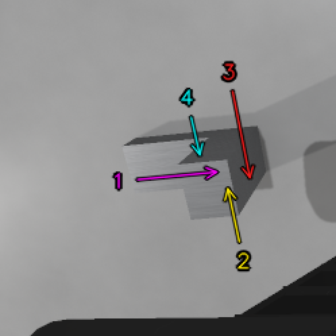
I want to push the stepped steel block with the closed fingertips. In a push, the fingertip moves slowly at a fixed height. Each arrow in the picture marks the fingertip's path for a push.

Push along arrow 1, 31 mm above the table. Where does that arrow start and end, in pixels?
From (137, 179) to (216, 172)

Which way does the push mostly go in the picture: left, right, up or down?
right

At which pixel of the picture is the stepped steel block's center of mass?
(208, 165)

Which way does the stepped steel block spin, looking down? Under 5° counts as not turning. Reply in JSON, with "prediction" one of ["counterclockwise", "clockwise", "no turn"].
{"prediction": "no turn"}
